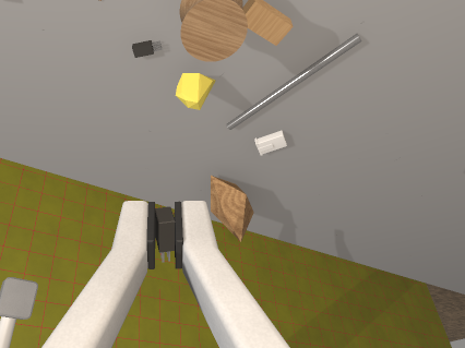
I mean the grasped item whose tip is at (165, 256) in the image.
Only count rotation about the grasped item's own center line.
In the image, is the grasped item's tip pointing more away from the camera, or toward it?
away
